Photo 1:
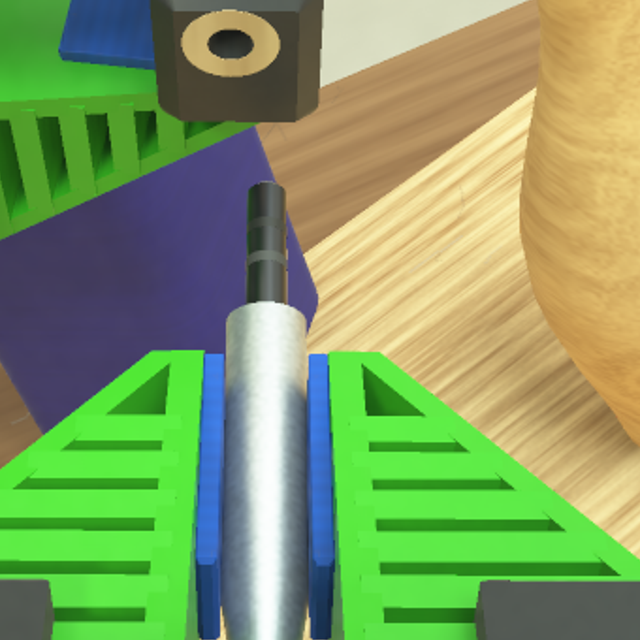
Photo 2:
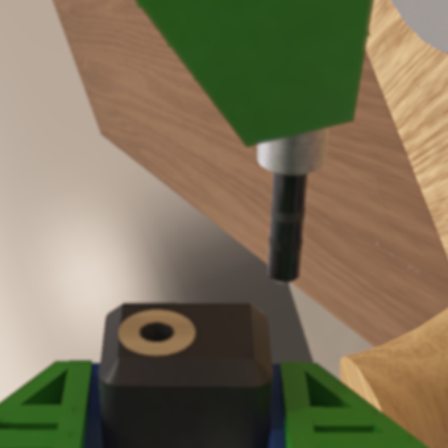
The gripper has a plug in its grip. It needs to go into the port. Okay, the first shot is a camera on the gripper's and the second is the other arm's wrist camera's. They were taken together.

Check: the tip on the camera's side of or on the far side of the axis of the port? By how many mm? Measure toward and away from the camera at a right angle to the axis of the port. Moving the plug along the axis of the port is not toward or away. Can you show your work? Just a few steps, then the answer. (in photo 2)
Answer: Photo 2: tip at [283, 277], port at [156, 332]
Photo 1: tip at [266, 189], port at [230, 44]
Let g be the gap along the axis, d the offset away from photo 2's camera, and s the offset to the right in photo 2
s ≈ 13.3 mm
In photo 2 it looks 5.7 mm out along the axis: 0.81 g + 0.58 d - 0.04 s = 5.7
In photo 1 it looks 3.5 mm across the axis (right is positive): 1.0 d - 0.01 s = 3.5
Solving: g = 5.1 mm, d = 3.6 mm
So: Far side, 3.6 mm

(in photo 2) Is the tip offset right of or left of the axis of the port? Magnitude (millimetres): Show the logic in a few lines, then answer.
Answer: Tip at [283, 277], port at [156, 332]
Gap along the axis ≈ 5.1 mm
Pushed straight in, it lands at [280, 316]
Its miss has a component of 123.2 px right
Scale that way ≈ 9.24 px/mm
Offset = 123.2 / 9.24 = 13.3 mm
So: Right, 13.3 mm

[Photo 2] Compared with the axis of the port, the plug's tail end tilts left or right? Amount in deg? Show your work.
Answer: Tip at [283, 277]
10 mm back along its center line: [289, 194]
If it were straight, that would be at [289, 194]
The difference has a component of 0.0 px left
At about 9.92 px/mm, that's 0.0 / 9.92 = 0.0 mm
Its tail end leans asin(0.0 / 10) = 0° that way
So: 0 deg
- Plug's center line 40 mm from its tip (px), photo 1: [264, 613]
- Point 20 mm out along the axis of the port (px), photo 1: [226, 242]
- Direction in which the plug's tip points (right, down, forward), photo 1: [0.00, -0.86, 0.51]
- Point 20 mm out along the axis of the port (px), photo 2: [154, 164]
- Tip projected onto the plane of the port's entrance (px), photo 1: [267, 143]
